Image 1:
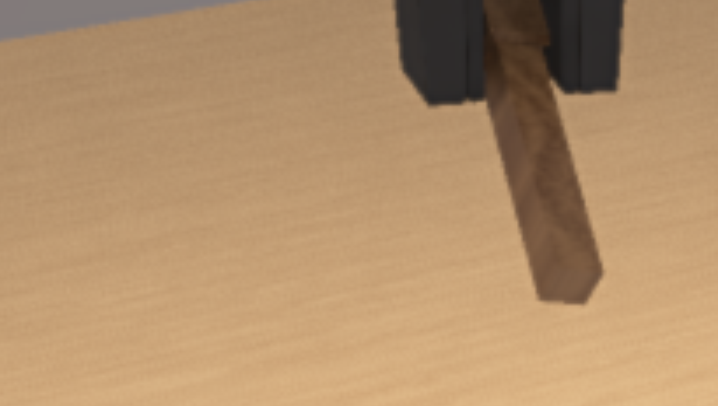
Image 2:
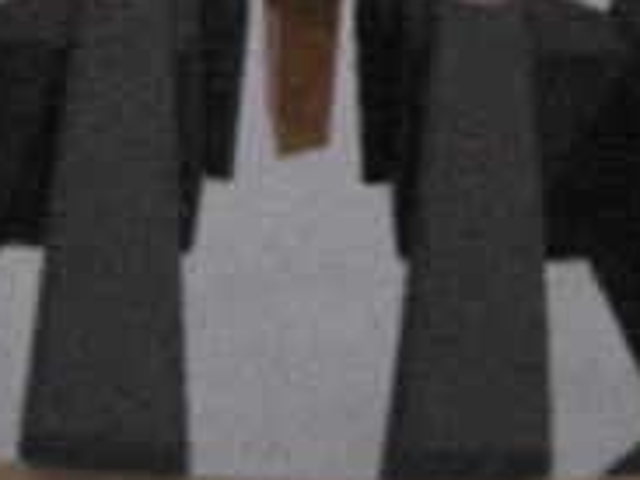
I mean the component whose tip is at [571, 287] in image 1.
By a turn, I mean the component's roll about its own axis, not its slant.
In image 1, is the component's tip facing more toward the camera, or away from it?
Toward
